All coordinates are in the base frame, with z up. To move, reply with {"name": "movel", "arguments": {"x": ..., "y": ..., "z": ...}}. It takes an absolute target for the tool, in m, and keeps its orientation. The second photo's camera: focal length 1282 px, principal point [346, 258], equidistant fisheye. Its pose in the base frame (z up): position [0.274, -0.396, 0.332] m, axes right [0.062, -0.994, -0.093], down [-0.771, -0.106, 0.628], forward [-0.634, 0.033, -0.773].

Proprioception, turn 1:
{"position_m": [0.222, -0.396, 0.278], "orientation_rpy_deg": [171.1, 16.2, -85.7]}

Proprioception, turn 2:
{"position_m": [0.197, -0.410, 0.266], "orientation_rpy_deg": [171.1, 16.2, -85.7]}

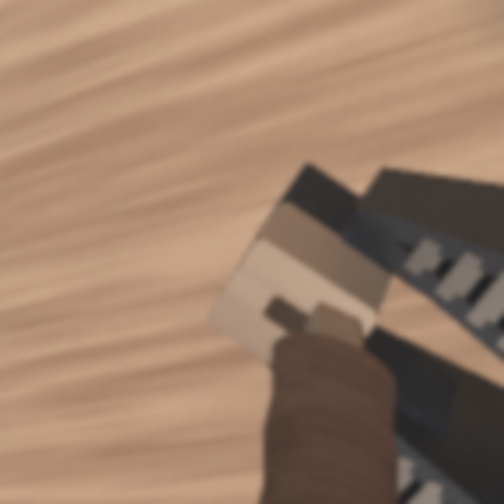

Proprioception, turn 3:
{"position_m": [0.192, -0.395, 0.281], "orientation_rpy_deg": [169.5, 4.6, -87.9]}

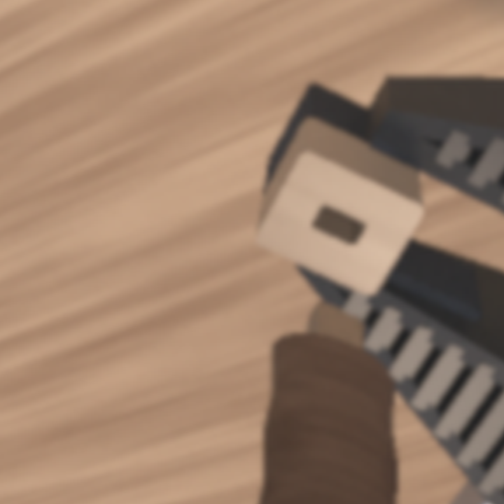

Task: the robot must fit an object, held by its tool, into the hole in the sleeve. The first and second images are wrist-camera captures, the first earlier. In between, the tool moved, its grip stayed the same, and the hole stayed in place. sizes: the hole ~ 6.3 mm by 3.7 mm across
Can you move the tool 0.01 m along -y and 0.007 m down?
{"name": "movel", "arguments": {"x": 0.192, "y": -0.405, "z": 0.274}}
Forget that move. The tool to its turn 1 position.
{"name": "movel", "arguments": {"x": 0.222, "y": -0.396, "z": 0.278}}
